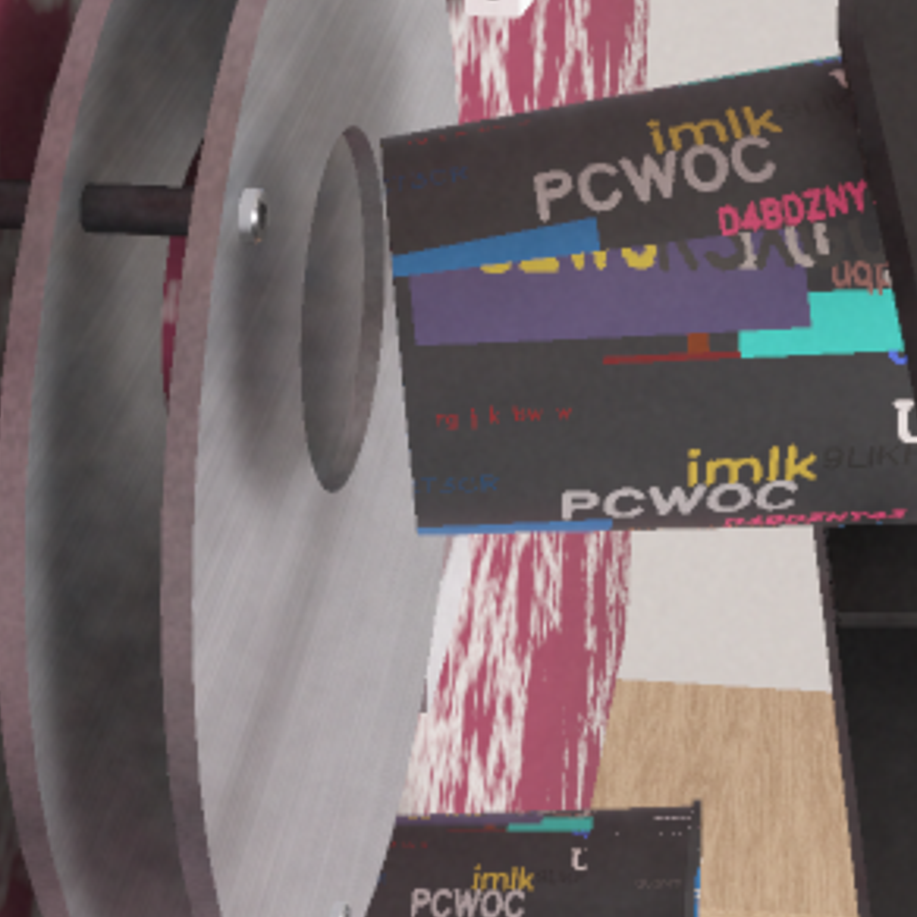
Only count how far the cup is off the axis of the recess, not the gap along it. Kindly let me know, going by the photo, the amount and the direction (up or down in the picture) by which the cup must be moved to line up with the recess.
Up, 2.8 mm
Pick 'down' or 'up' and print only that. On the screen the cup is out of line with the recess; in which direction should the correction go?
up
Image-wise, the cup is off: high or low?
Low
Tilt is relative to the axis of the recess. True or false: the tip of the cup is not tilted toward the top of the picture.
True
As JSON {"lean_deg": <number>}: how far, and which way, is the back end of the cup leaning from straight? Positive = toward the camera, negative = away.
{"lean_deg": -11}
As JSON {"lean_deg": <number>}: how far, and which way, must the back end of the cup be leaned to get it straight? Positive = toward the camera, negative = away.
{"lean_deg": 11}
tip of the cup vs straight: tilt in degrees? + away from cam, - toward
-11°
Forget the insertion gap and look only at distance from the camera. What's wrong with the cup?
Too close to the camera.
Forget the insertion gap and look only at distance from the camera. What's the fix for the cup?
Move it away from the camera.
